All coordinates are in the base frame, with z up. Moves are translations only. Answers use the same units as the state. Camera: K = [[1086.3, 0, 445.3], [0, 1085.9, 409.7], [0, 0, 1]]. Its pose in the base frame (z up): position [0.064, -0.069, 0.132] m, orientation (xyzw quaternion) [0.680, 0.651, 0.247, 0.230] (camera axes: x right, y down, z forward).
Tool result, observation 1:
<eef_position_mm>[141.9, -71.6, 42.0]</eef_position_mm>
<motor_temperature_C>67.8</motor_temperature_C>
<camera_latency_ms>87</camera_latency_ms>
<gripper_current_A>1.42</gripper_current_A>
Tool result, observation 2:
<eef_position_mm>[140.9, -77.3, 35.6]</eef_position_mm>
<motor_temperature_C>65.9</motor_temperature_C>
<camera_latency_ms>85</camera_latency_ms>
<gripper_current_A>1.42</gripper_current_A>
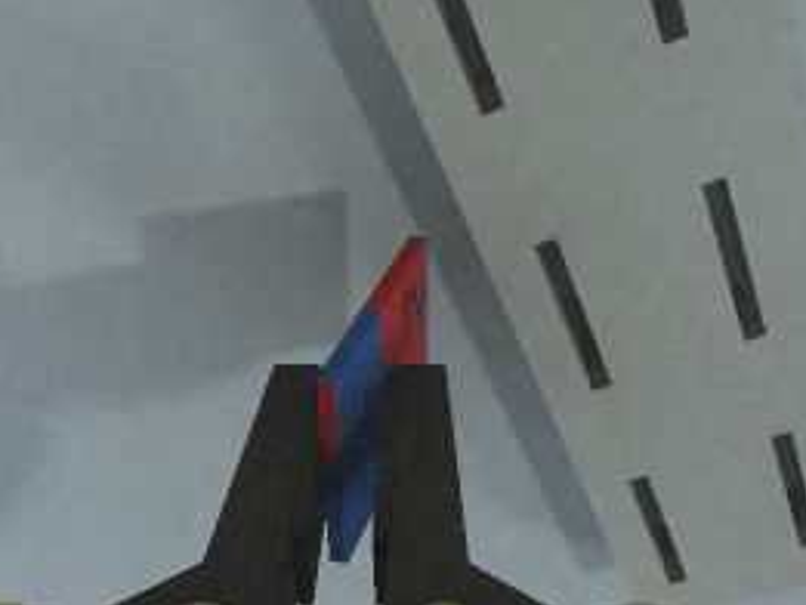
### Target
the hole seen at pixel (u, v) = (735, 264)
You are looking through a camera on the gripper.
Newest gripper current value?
1.42 A
